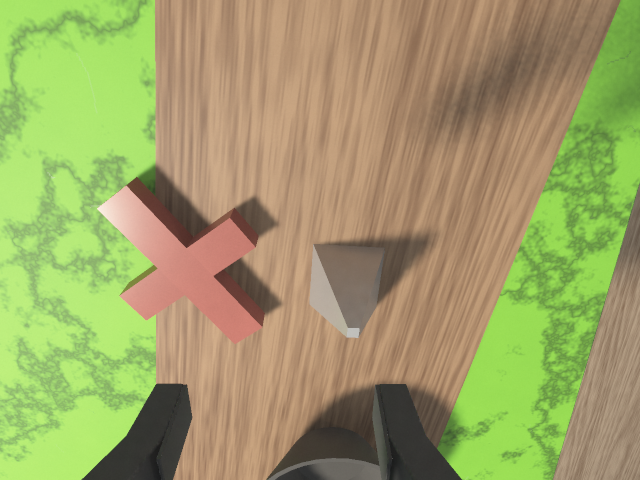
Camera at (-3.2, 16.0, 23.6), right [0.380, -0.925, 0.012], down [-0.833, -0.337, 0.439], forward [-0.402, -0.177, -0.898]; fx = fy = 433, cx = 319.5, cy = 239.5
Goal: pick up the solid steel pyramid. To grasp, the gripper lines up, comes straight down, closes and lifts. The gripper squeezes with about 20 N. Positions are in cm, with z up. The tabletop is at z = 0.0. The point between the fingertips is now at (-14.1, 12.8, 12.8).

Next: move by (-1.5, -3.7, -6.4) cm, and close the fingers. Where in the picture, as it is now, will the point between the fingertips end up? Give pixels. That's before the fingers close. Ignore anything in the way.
(350, 341)

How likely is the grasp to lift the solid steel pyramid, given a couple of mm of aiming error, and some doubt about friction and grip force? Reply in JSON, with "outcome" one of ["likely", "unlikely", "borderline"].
{"outcome": "unlikely"}

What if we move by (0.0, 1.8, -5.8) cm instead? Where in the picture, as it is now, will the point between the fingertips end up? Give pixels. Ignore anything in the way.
(253, 291)

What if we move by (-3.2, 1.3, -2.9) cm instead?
(232, 390)
